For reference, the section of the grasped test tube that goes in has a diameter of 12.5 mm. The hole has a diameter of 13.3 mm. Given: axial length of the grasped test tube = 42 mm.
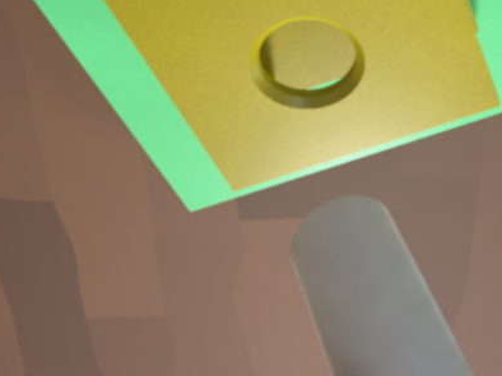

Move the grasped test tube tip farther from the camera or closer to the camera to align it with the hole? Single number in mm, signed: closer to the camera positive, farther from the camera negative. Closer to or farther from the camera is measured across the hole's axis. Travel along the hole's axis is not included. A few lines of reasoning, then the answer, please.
Tip at (338, 230), hole at (307, 64)
Gap along the axis ≈ 21.6 mm
Pushed straight in, it lands at (335, 110)
Its miss has a component of 46.4 px farther from the camera
Scale that way ≈ 5.67 px/mm
Offset = 46.4 / 5.67 = 8.2 mm
Final answer: +8.2
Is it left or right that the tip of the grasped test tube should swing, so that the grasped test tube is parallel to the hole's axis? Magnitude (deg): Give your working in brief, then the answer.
Tip at (338, 230)
10 mm back along its center line: (367, 297)
If it were straight, that would be at (340, 303)
The difference has a component of 27.6 px right
At about 9.27 px/mm, that's 27.6 / 9.27 = 3.0 mm
Its tail end leans asin(3.0 / 10) = 17° that way, so its tip points left
Final answer: right, 17°
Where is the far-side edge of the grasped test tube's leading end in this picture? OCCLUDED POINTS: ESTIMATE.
(338, 262)
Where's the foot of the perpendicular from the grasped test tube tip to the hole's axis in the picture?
(305, 182)
